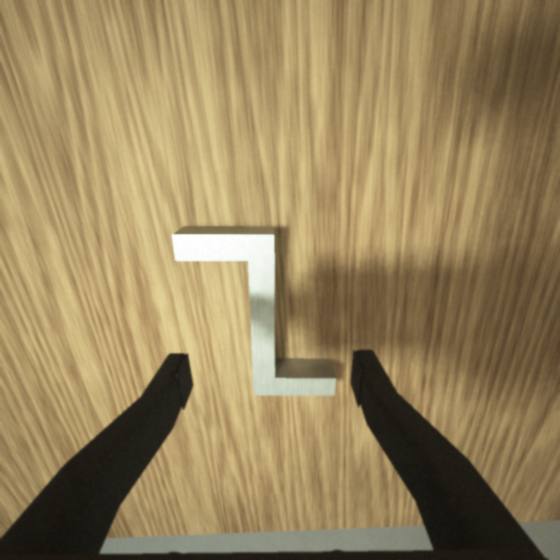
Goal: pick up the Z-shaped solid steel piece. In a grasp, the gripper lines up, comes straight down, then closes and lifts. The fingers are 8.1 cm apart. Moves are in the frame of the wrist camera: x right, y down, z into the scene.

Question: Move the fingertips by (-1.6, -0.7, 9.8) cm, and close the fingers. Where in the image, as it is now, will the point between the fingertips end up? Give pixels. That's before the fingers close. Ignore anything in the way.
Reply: (254, 325)

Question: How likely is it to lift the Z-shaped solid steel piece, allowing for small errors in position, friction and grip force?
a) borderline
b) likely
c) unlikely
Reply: b
